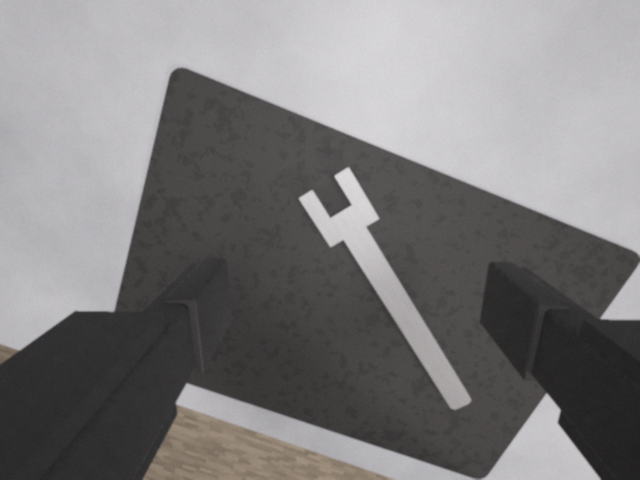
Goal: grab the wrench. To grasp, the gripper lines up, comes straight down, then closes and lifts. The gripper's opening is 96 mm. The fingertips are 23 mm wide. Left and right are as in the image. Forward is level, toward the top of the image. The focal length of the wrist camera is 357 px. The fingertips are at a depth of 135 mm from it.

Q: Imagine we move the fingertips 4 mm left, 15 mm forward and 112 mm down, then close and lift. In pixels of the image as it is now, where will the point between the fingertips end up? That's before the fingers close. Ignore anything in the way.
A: [339, 196]

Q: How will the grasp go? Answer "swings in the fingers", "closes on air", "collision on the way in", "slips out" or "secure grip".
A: swings in the fingers

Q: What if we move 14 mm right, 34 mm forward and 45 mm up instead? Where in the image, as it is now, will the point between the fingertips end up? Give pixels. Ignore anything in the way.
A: [434, 243]

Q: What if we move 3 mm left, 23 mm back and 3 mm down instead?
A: [346, 339]
